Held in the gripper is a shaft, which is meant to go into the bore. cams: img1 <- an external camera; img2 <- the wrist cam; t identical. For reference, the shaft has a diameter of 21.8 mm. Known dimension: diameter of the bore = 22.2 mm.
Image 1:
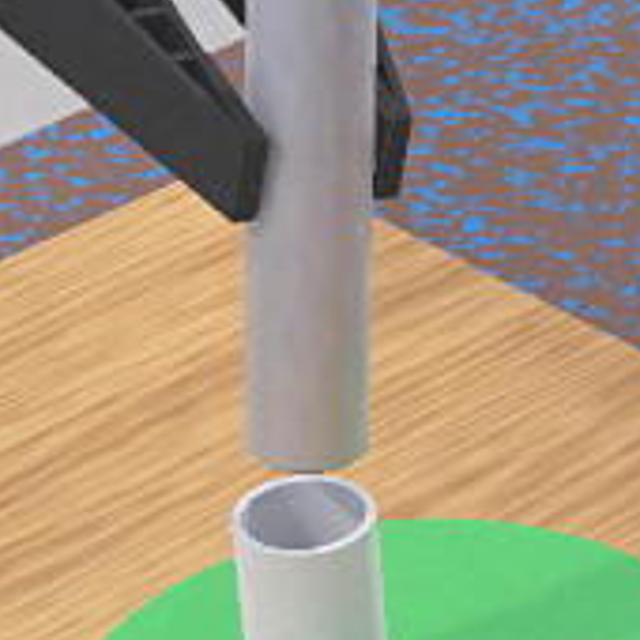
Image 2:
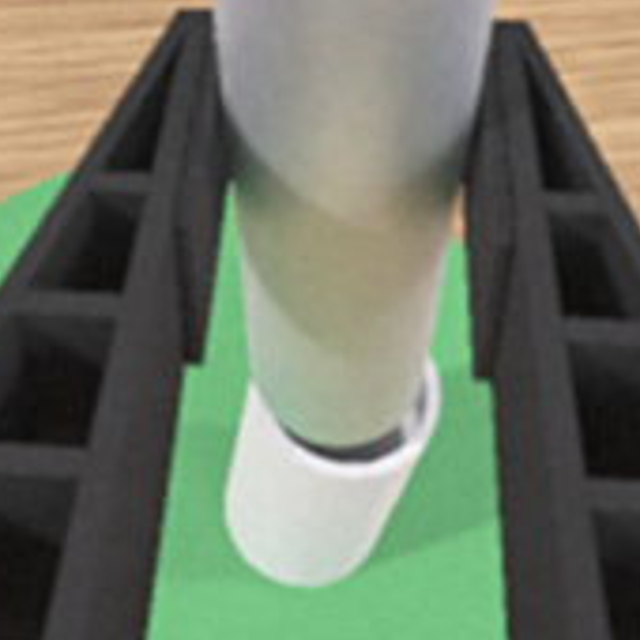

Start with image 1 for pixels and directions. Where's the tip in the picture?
[306, 450]

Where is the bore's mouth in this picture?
[303, 514]

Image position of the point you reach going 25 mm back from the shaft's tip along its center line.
[308, 319]

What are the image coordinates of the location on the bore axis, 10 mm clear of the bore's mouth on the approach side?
[299, 466]

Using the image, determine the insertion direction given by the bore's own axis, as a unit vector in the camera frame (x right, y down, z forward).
[0.05, 0.86, 0.50]

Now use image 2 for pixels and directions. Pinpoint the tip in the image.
[337, 364]

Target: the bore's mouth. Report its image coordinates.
[346, 385]

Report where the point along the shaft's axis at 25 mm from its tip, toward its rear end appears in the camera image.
[341, 276]

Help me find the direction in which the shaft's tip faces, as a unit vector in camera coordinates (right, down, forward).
[0.03, 0.57, 0.82]

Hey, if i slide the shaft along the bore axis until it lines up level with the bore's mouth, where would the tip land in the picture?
[325, 400]

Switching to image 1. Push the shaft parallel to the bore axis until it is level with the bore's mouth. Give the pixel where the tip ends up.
[311, 503]

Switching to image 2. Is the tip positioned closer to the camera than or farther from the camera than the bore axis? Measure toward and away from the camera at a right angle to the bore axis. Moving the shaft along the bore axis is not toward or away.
closer

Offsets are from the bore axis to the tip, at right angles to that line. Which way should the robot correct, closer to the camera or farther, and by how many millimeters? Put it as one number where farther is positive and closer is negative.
+3 mm

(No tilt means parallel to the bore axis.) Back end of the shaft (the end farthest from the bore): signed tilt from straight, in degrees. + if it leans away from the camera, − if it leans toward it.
-5.8°

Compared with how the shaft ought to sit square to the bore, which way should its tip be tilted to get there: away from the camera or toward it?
Toward it

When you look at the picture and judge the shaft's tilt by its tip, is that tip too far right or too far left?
The tip is too far right.
